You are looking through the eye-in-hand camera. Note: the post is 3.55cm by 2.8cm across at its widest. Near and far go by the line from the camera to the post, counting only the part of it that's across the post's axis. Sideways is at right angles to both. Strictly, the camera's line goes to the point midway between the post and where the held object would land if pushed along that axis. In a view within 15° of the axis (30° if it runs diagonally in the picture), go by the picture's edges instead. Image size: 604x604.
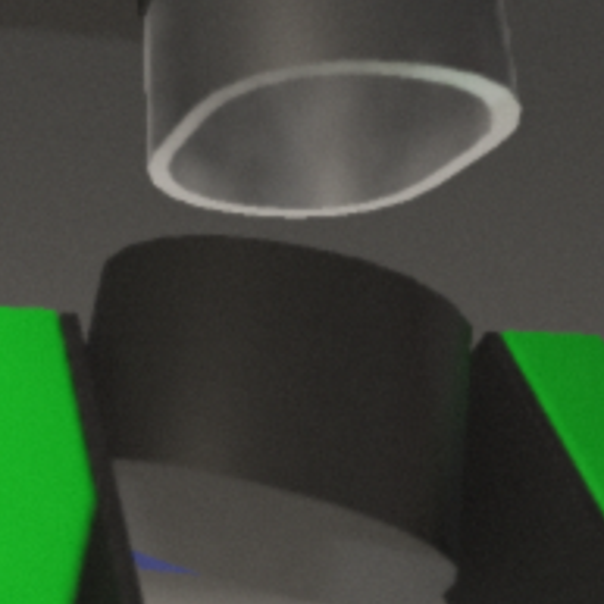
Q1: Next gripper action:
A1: Swing the held object's rear end 10° to the right and 7° further from the camera, pivoting on its leading end. Turn it 20° clockwise, as seen from its rear end. Move the held object 5.3 mm to the right and 6.6 mm nearer to the camera. Then slide it straight on.

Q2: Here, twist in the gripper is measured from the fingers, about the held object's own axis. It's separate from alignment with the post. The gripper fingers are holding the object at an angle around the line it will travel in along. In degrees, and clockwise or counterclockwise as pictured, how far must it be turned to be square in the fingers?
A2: 19 degrees, clockwise

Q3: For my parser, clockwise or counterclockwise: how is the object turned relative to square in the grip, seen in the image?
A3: counterclockwise
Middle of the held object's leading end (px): (271, 328)
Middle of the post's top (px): (318, 149)
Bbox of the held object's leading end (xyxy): [100, 233, 472, 407]
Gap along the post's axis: 15.7 mm
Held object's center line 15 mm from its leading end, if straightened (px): (281, 488)
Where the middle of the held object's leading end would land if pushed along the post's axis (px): (261, 179)
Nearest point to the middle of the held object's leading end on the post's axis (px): (331, 308)
